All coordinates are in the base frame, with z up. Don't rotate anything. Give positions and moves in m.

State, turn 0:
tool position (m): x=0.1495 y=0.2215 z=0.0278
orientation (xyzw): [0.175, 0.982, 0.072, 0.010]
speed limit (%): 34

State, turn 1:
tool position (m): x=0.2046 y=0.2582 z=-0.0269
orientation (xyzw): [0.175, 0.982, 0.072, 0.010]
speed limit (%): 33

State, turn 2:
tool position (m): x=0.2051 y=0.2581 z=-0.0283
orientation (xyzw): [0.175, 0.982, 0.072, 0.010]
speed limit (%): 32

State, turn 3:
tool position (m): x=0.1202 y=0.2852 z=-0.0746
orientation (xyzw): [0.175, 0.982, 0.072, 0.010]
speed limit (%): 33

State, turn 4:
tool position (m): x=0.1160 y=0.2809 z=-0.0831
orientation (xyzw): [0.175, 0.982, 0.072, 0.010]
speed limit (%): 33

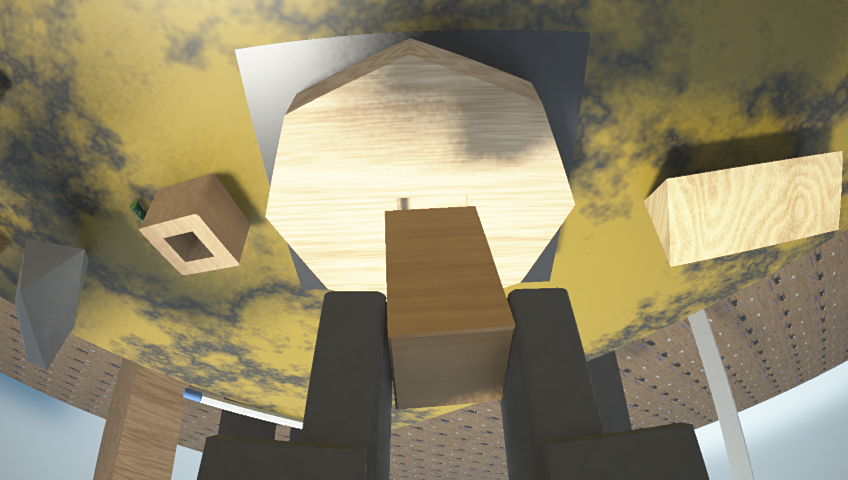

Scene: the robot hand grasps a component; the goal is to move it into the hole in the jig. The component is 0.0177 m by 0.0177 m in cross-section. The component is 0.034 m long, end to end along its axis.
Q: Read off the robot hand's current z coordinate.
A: -0.0831 m
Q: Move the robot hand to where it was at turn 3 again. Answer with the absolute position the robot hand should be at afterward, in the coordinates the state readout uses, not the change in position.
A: x=0.1202 y=0.2852 z=-0.0746
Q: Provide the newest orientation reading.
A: [0.175, 0.982, 0.072, 0.010]
